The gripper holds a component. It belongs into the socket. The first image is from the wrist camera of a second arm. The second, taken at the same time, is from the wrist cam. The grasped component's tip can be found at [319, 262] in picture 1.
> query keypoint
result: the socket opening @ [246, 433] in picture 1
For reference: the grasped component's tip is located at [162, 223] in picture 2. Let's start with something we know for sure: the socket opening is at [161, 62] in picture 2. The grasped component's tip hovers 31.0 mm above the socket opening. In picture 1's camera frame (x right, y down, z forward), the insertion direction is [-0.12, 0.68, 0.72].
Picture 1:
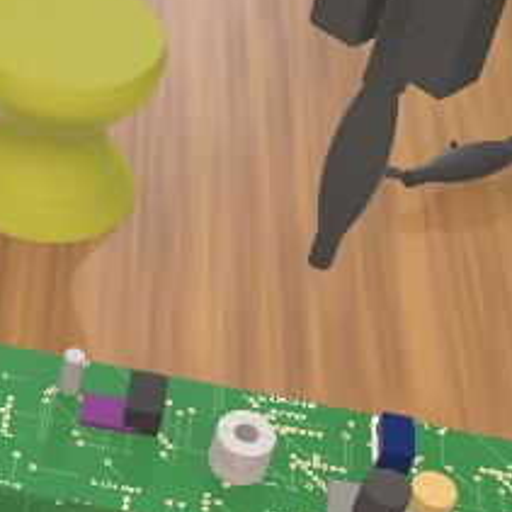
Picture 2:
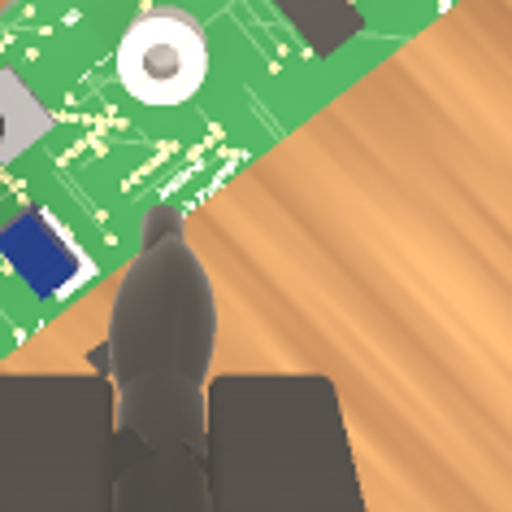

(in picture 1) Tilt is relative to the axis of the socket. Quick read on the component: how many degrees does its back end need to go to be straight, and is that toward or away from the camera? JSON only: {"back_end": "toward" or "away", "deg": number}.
{"back_end": "toward", "deg": 7}

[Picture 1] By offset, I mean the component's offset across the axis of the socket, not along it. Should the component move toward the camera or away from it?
toward

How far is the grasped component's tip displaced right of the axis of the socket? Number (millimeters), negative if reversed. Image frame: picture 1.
2

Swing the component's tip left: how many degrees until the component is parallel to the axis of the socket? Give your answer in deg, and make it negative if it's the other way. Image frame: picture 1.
-1
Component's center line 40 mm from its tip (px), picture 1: [409, 13]
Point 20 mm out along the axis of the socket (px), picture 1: [275, 344]
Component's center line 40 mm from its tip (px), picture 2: [161, 497]
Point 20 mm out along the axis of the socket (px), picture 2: [151, 107]
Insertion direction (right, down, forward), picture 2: [0.05, -0.15, 0.99]
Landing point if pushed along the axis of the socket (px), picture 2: [176, 133]
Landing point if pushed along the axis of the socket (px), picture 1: [271, 405]

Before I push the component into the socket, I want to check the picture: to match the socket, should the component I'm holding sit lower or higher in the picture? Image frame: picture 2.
higher

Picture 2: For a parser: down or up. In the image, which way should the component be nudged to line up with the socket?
up
